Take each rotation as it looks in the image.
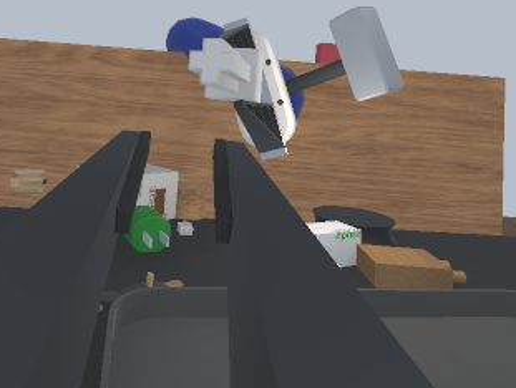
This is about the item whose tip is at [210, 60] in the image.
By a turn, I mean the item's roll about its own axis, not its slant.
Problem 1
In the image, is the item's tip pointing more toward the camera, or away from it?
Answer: Toward

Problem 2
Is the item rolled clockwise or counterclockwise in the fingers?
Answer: Clockwise
